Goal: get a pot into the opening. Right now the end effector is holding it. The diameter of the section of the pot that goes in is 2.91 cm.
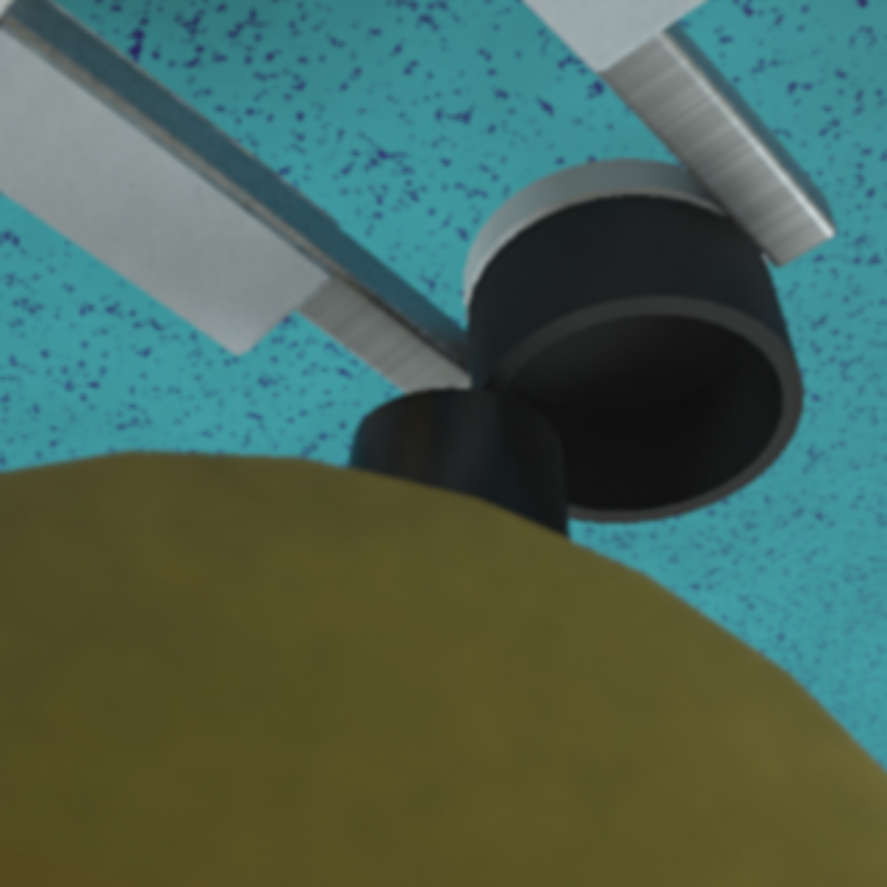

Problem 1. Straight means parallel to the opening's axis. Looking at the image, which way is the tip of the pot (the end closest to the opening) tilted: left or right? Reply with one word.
right
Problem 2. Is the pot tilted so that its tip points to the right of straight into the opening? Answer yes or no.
yes
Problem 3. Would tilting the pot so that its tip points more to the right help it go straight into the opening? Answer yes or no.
no
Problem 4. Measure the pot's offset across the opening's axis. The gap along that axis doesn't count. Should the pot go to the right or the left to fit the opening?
It should go to the right.
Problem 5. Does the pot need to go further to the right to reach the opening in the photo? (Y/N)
Y
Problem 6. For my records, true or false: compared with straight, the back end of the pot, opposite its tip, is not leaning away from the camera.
False
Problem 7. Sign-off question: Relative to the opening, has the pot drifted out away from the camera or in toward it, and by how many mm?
In toward the camera, 2 mm
